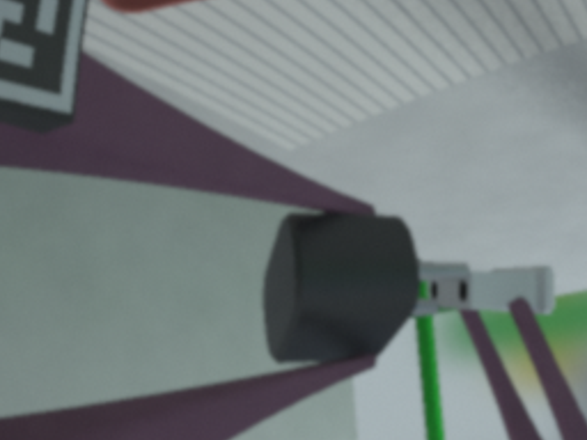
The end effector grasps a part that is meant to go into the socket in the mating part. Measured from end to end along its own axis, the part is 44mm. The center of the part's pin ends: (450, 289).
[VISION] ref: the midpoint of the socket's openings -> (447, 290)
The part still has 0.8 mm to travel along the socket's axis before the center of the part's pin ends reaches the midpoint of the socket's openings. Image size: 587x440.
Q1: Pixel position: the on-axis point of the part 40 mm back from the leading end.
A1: (293, 291)
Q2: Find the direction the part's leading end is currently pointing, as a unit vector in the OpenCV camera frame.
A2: [0.91, -0.02, 0.40]
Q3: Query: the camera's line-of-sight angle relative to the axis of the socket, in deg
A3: 67°
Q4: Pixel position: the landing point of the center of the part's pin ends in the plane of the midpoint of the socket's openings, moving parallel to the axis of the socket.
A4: (453, 289)
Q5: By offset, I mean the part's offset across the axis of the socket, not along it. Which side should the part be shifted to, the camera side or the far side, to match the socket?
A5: The far side, 4 mm.
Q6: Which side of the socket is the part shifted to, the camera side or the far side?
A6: The camera side, 4 mm.
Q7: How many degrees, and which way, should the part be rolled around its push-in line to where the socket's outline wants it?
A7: 28° clockwise.
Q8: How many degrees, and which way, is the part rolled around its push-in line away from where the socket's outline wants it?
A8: 28° counterclockwise.
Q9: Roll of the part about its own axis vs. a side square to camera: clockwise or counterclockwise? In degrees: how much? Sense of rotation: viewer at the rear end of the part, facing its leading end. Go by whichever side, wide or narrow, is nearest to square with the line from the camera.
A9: Counterclockwise, 28°
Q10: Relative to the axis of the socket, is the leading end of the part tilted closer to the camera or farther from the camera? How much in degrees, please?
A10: Farther, 4°
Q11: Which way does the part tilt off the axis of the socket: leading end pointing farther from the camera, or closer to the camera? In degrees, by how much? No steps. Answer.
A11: Farther, 4°
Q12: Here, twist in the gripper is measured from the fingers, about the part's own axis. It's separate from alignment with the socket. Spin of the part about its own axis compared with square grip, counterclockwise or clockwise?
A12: Counterclockwise
